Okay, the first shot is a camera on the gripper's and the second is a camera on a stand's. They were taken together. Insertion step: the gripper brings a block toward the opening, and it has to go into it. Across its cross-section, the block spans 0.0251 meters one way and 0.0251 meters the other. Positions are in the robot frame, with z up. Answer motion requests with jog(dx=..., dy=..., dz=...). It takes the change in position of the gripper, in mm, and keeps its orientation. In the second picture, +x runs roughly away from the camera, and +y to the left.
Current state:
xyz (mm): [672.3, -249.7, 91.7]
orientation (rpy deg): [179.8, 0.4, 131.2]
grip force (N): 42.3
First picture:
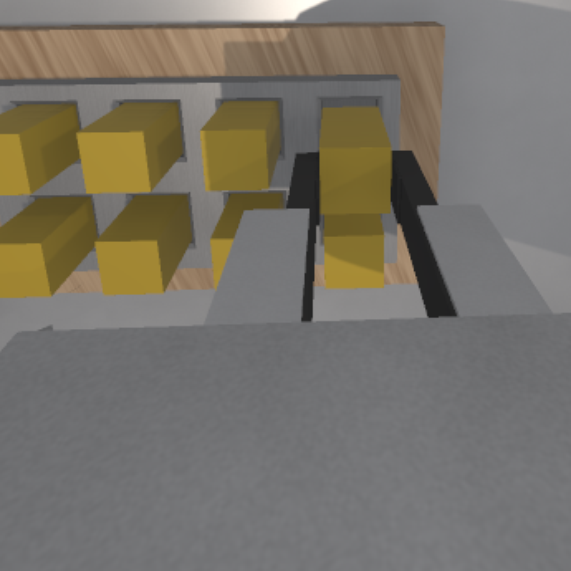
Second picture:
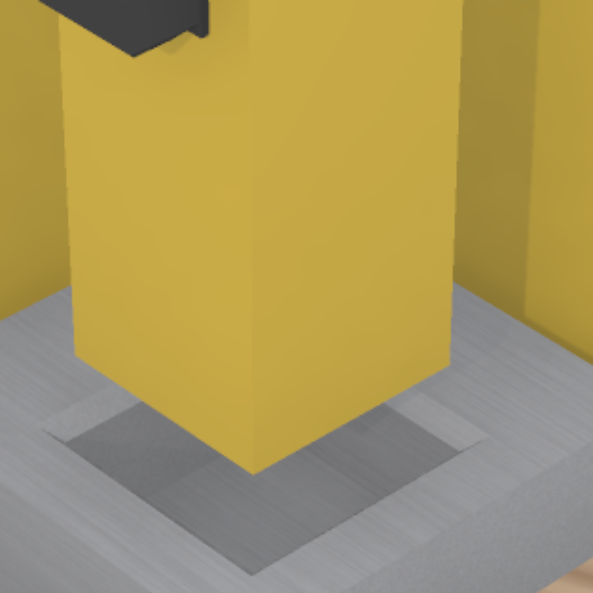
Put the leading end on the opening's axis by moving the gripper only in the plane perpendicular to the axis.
jog(dx=0.0, dy=0.0, dz=0.0)
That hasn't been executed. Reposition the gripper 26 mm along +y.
jog(dx=0.0, dy=26.0, dz=0.0)
